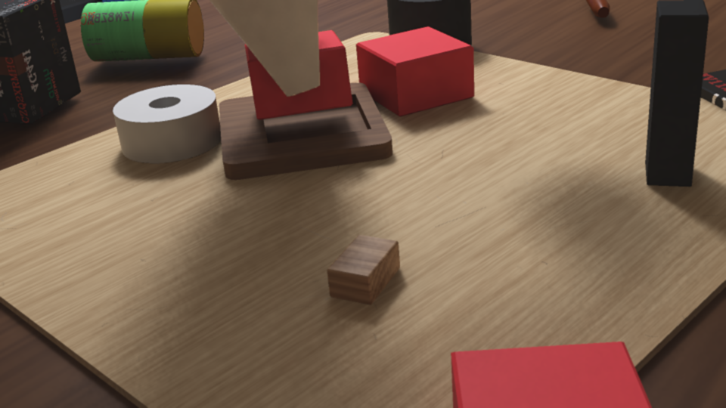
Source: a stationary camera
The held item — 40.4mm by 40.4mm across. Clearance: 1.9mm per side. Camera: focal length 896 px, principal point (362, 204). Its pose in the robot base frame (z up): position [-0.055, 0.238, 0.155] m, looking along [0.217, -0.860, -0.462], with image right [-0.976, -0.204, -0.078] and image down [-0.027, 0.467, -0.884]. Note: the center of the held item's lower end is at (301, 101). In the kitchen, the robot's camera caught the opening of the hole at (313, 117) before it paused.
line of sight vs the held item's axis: 76°
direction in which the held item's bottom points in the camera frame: [0.12, 0.92, 0.36]
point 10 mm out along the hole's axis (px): (311, 95)
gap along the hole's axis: 8.0 mm
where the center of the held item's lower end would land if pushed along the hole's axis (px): (303, 118)

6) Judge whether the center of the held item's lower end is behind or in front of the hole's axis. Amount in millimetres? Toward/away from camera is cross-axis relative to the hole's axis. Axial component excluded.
in front, 0.5 mm

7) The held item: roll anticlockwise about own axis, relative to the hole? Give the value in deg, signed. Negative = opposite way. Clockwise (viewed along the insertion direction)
0

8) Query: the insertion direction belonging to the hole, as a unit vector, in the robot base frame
[0.00, 0.00, -1.00]

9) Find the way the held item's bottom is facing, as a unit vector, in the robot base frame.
[-0.06, 0.10, -0.99]

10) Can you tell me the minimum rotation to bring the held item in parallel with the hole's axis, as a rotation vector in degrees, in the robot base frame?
[-5, -4, 0]

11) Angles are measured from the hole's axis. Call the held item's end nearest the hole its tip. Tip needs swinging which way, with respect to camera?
Away from the camera.

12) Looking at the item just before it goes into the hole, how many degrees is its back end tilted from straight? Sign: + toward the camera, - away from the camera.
-6°

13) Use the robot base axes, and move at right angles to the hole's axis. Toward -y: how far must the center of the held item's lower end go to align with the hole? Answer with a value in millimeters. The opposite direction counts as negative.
+1.9

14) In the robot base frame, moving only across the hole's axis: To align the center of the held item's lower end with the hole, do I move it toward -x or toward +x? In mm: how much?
-x, 4.4 mm
